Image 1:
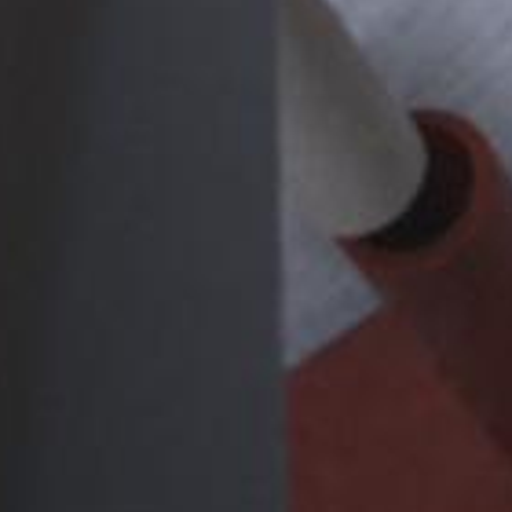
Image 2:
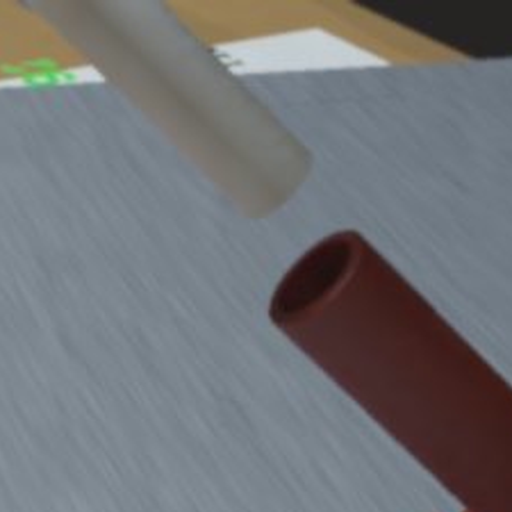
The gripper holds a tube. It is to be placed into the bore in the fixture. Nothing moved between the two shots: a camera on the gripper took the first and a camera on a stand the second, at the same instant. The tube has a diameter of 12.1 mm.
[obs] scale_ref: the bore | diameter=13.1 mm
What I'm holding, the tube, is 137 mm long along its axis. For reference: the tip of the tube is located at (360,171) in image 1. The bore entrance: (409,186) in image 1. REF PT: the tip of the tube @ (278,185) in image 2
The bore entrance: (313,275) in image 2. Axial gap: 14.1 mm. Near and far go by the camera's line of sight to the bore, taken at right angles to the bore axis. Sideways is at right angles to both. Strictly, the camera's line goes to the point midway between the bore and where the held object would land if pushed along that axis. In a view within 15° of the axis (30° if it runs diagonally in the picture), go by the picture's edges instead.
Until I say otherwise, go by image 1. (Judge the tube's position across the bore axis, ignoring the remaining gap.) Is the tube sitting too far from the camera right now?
No

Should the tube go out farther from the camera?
Yes

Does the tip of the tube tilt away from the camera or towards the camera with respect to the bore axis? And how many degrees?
0.0°

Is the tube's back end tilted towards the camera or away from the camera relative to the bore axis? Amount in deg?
0.0°
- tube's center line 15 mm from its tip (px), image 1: (295,83)
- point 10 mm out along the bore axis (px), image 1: (372,134)
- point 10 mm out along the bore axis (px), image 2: (264,227)
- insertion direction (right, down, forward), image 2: [0.63, 0.59, 0.51]
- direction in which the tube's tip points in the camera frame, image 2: [0.63, 0.59, 0.51]
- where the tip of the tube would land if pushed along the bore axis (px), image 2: (348,254)
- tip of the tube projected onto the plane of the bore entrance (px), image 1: (415,245)
